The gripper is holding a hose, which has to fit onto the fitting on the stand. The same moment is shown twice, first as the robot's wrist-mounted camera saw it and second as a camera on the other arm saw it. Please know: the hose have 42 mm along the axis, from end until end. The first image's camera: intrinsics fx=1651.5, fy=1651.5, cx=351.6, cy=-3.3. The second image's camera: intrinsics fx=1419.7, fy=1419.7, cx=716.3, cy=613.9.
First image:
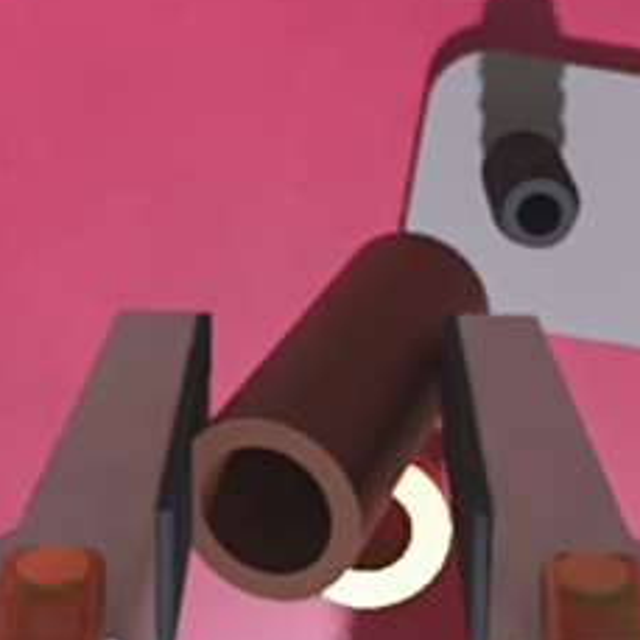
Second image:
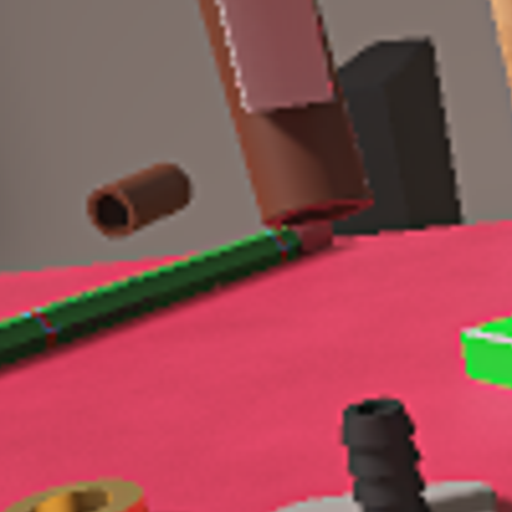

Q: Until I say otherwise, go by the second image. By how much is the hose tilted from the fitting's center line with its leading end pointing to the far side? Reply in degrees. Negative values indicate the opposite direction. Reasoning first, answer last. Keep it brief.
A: If it were straight, the hose would be seen about 80° from end-on
It's seen about 99° from end-on
Its back end leans 99 - 80 = 19° to the far side, so its leading end points to the near side
=> -19
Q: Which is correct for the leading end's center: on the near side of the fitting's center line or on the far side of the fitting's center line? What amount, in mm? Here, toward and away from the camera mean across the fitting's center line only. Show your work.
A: The second image: leading end at (319, 214), fitting at (372, 407)
The first image: leading end at (414, 303), fitting at (539, 214)
Let g be the gap along the axis, d the offset away from the second image's camera, and s the offset to the right in the second image
s ≈ -1.9 mm
In the second image it looks 29.4 mm out along the axis: 0.96 g + 0.3 d = 29.4
In the first image it looks -15.7 mm across the axis (right is positive): -0.92 d + 0.38 s = -15.7
Solving: g = 25.5 mm, d = 16.3 mm
=> Far side, 16.3 mm
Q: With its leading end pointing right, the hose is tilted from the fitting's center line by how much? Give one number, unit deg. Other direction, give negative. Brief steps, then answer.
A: Leading end at (319, 214)
10 mm back along its center line: (300, 147)
If it were straight, that would be at (304, 146)
The difference has a component of 5.0 px left
At about 6.93 px/mm, that's 5.0 / 6.93 = 0.7 mm
Its back end leans asin(0.7 / 10) = 4° that way, so its leading end points right
=> 4
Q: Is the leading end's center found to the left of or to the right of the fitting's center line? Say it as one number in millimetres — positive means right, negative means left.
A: -1.9
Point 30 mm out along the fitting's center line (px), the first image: (573, 303)
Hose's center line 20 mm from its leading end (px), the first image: (353, 388)
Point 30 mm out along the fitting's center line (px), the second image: (330, 202)
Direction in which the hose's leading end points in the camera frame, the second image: [0.24, 0.96, 0.16]
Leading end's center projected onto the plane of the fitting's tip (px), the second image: (354, 379)
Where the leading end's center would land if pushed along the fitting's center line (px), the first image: (405, 227)
